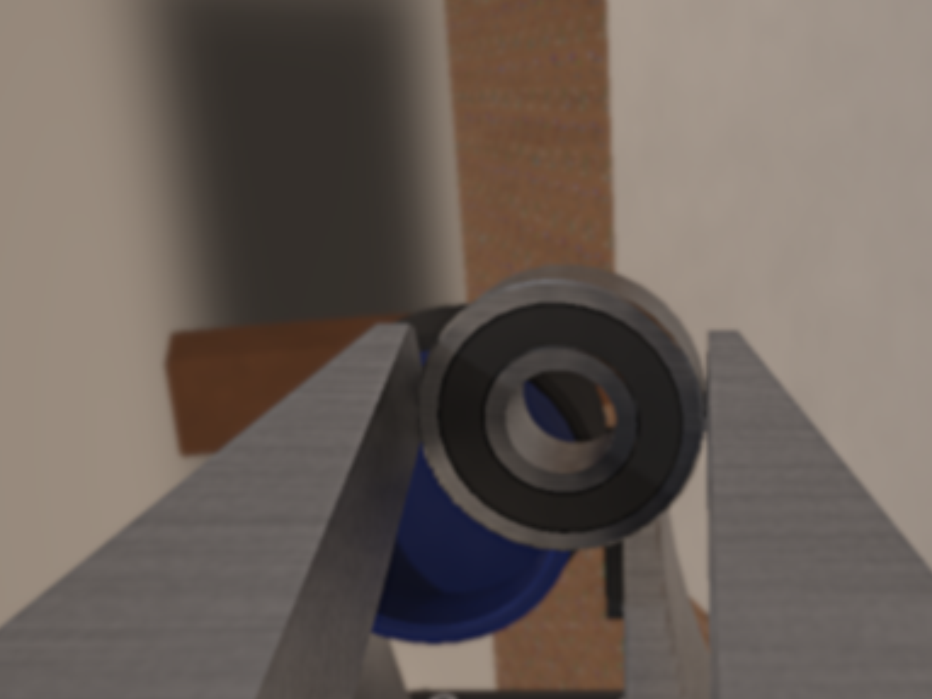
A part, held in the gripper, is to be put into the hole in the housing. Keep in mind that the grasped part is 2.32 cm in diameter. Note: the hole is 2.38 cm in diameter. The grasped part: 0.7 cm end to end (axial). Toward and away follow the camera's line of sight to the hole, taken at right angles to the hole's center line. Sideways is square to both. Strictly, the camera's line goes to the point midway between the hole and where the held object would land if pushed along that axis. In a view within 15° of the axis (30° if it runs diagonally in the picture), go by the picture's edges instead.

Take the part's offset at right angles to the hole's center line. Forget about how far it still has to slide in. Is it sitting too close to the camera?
Yes
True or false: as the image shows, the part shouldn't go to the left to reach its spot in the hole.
False
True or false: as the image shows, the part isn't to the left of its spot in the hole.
True
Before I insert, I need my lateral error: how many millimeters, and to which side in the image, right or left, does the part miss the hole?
7.1 mm, right
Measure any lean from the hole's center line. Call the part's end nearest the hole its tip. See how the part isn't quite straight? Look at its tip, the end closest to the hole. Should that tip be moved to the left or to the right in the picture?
Left
